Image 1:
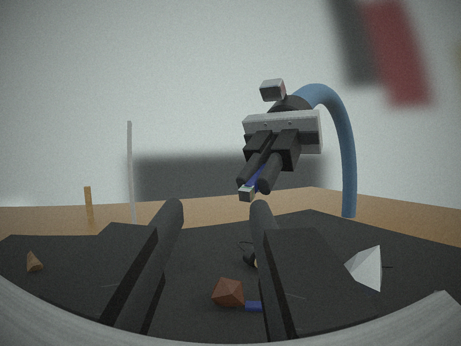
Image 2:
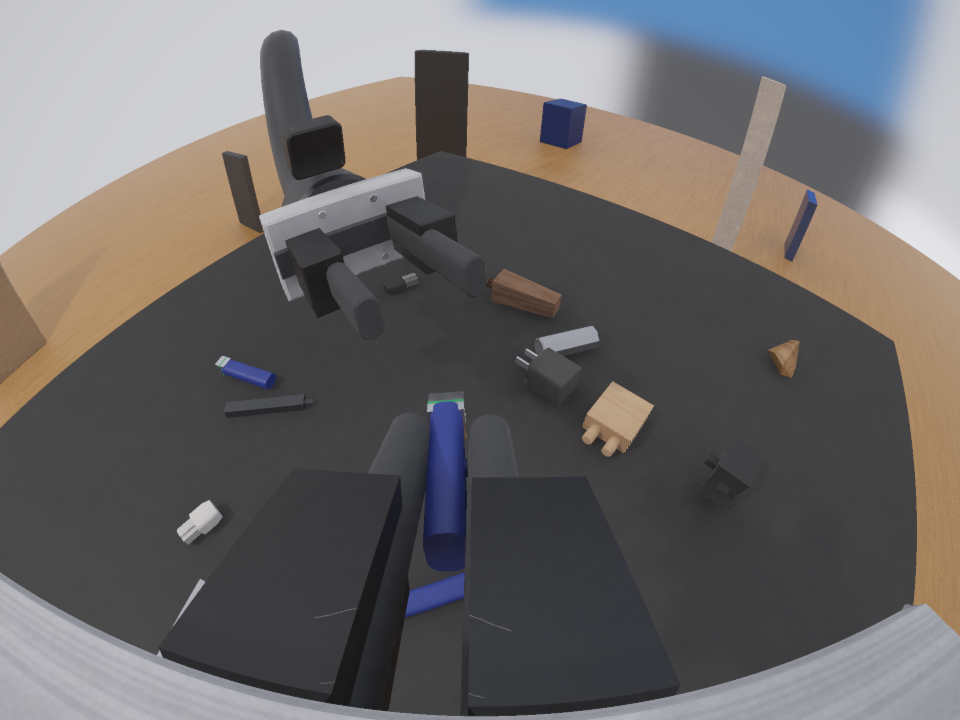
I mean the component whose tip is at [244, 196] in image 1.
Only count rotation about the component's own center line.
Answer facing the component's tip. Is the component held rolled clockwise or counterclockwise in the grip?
Clockwise

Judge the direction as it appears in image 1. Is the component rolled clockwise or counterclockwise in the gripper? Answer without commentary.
Clockwise

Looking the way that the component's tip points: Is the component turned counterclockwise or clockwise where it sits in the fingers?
Counterclockwise

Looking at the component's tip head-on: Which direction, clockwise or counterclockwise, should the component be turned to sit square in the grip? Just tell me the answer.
Counterclockwise

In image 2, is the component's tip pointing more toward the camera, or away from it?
Away
